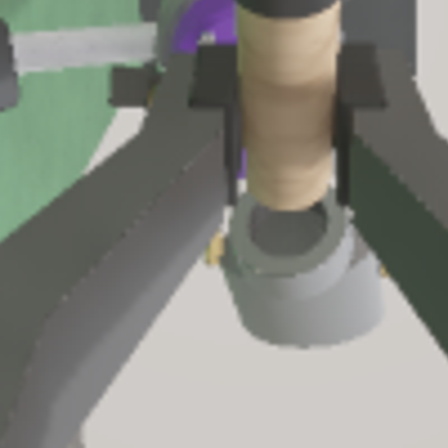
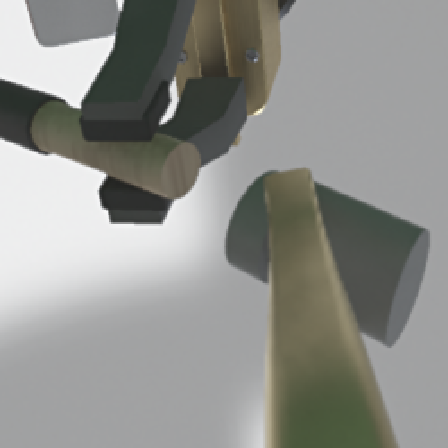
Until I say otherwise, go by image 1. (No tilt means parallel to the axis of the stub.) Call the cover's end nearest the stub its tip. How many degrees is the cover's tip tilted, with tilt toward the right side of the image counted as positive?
-8°
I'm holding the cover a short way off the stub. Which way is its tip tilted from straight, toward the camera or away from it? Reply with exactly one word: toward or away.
away
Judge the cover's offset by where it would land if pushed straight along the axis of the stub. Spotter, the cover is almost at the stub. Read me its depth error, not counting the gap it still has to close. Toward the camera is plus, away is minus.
-6 mm
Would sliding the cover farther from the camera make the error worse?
Yes
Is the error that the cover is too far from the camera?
Yes
